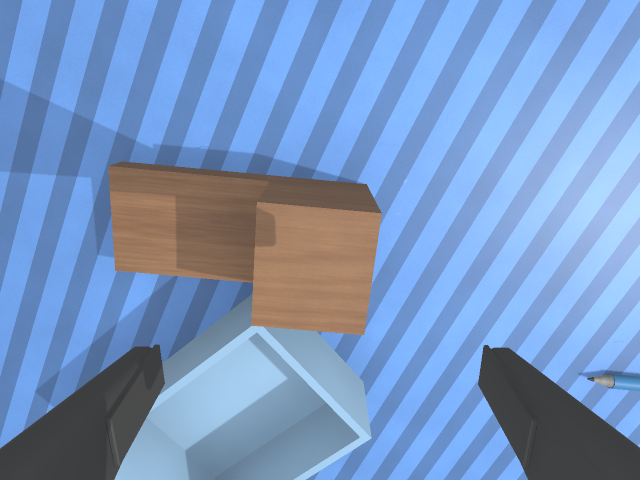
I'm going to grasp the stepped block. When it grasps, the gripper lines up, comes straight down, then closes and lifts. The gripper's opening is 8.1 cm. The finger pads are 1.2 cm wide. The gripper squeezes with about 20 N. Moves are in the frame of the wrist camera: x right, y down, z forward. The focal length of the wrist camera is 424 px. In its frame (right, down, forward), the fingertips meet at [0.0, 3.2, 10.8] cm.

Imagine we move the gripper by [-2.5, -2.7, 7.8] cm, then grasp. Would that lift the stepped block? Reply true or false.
false

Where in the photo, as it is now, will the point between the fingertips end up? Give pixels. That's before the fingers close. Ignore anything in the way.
[264, 251]

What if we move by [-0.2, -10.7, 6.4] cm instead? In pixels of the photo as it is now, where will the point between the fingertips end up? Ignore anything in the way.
[316, 54]
